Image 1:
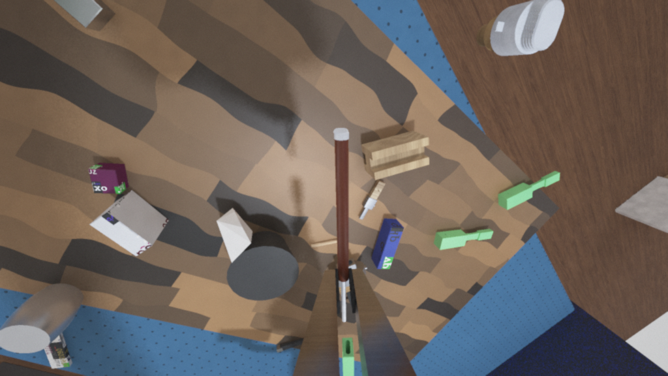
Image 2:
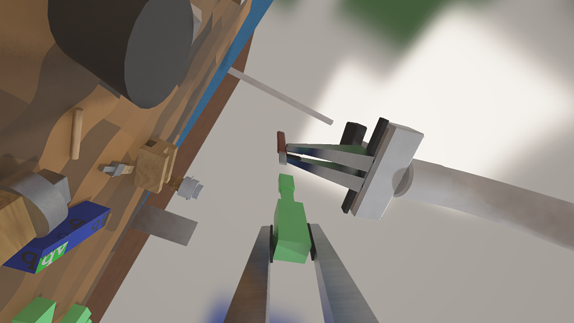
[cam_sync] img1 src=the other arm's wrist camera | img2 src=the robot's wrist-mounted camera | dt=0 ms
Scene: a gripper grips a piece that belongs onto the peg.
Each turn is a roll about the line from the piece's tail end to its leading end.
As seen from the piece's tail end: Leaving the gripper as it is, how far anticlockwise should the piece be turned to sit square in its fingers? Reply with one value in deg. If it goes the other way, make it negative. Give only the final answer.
15

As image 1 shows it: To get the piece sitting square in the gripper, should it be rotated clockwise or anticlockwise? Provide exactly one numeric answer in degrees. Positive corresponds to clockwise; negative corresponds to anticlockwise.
15
